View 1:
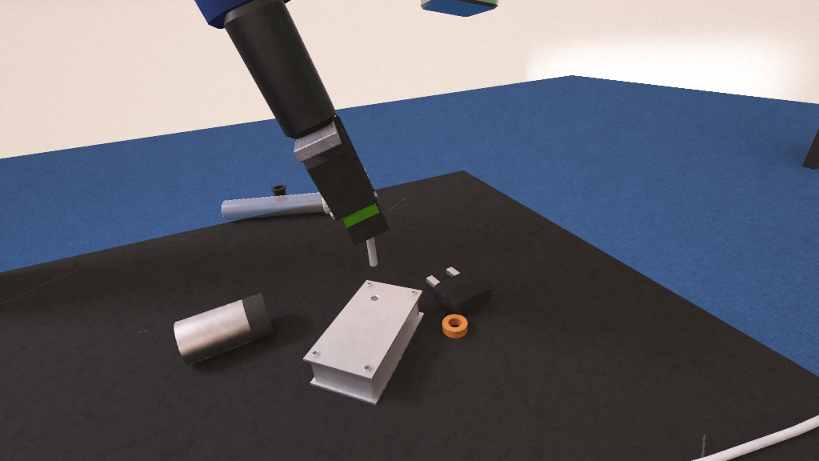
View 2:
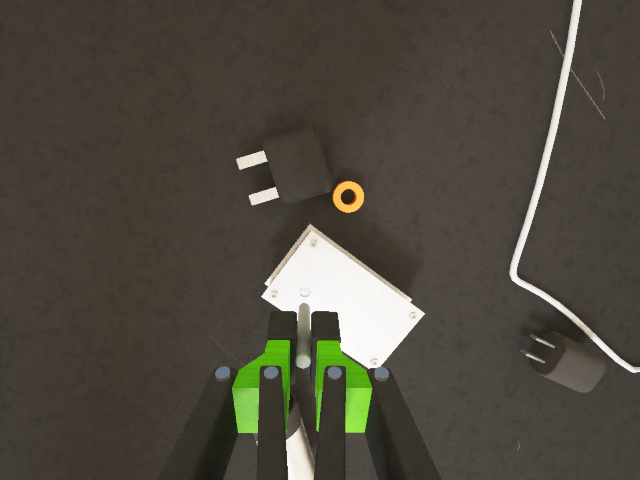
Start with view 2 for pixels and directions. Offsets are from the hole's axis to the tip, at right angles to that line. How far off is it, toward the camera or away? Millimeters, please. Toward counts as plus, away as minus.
+3 mm
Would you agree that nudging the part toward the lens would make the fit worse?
Yes
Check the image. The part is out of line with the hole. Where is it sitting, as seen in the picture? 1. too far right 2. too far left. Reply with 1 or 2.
2
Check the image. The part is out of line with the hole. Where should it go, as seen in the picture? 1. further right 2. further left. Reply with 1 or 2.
1
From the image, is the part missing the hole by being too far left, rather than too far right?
Yes
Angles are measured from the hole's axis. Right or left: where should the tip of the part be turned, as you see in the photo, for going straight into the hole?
left
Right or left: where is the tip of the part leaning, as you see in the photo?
right
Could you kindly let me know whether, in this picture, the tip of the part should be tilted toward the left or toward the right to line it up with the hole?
The tip should be tilted toward the left.
